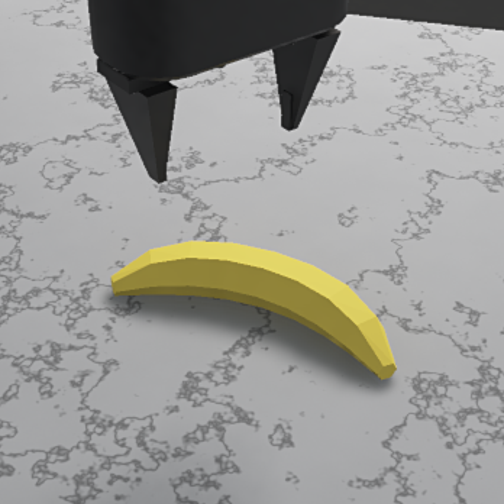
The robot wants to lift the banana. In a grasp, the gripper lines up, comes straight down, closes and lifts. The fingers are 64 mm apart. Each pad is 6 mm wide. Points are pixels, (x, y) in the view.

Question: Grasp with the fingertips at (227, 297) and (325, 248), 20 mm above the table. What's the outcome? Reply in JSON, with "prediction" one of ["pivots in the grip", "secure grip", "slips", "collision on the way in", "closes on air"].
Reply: {"prediction": "slips"}
